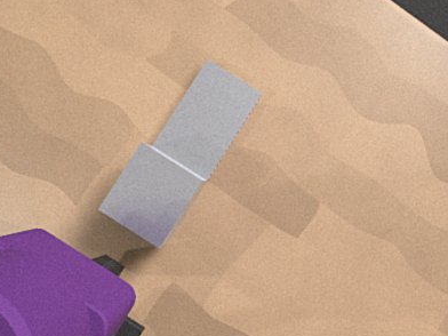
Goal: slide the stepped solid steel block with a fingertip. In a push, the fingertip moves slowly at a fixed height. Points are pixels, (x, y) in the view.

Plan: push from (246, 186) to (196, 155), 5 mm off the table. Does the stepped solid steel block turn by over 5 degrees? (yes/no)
yes
